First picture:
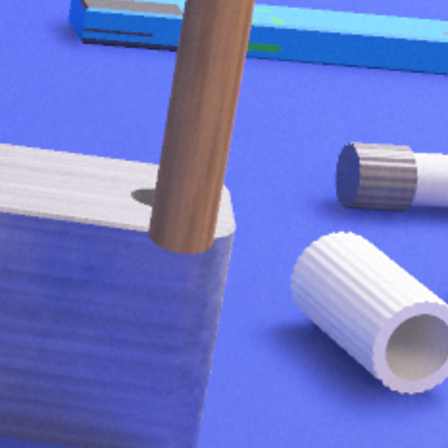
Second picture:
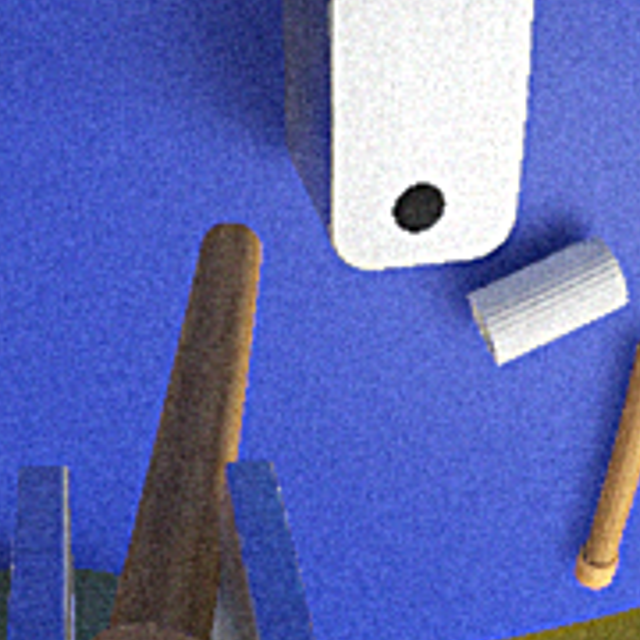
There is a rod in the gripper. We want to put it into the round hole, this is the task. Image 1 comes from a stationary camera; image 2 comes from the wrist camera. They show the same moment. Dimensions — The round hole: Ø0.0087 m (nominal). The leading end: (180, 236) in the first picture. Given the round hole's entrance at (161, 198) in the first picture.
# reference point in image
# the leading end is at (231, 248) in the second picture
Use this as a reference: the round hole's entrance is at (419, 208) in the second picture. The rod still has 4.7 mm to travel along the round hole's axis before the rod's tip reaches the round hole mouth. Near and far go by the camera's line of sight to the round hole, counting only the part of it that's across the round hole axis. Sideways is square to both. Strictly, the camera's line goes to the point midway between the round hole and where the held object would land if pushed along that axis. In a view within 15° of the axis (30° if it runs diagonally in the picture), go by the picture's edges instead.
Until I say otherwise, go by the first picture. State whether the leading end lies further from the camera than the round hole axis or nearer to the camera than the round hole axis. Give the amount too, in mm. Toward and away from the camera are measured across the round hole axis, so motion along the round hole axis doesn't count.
Nearer, 29 mm
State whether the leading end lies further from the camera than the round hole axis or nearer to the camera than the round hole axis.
Nearer
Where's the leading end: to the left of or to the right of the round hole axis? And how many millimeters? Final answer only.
Right, 3 mm
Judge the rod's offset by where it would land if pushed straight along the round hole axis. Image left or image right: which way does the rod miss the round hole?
Image right
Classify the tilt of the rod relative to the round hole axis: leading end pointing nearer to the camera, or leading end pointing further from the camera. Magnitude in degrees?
Further, 13°
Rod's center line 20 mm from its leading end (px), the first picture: (202, 104)
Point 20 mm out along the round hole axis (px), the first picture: (184, 63)
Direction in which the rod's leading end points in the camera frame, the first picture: [-0.05, 0.86, 0.51]
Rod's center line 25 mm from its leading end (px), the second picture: (212, 354)
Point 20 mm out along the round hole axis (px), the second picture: (467, 279)
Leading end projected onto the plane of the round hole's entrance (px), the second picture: (226, 232)
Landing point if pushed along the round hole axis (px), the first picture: (175, 269)
